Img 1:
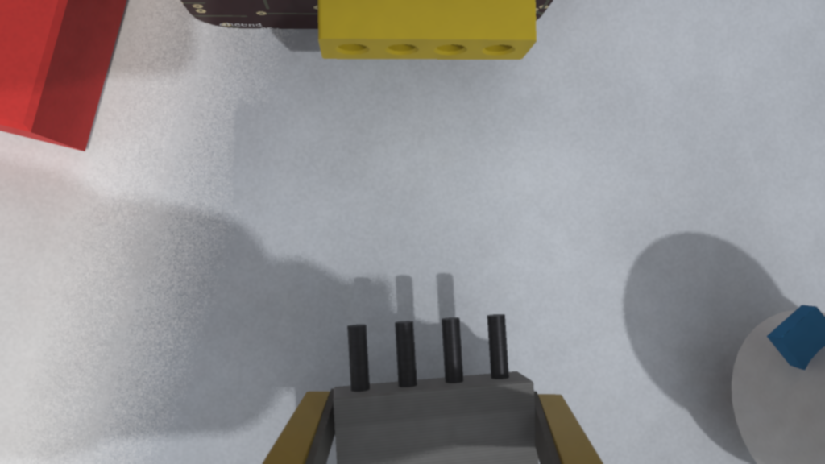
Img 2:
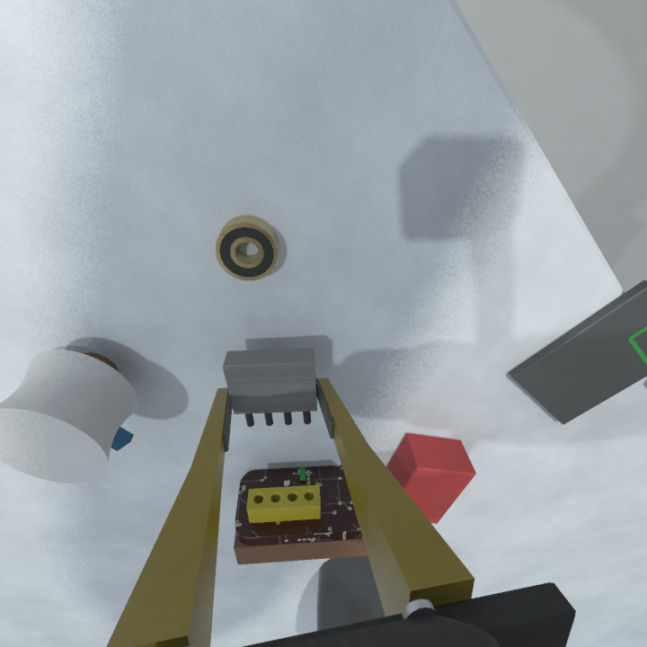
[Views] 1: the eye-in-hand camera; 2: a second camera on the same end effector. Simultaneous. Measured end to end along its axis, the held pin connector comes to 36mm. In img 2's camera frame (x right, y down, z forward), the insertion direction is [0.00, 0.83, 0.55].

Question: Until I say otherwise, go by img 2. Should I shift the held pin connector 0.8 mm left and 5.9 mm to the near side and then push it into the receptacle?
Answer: No. Swing the held pin connector's tail end 2 degrees right, pivoting on its leading end. Roll it 3 degrees counterclockwise, as seen from its tail end. Then make that move, and guide it straight in.

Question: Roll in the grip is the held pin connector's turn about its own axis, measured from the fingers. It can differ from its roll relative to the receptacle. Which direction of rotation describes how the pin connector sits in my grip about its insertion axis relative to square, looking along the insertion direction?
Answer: Clockwise

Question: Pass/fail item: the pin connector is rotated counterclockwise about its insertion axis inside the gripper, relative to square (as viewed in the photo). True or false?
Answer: False
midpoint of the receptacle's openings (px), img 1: (426, 49)
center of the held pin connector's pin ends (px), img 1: (427, 320)
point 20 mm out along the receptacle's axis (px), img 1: (428, 171)
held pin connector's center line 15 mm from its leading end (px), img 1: (432, 408)
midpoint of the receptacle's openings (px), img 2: (284, 496)
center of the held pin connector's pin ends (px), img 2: (279, 422)
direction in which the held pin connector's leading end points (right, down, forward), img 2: [0.03, 0.83, 0.56]
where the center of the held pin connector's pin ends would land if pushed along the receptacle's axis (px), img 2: (284, 485)
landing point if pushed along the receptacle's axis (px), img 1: (421, 60)
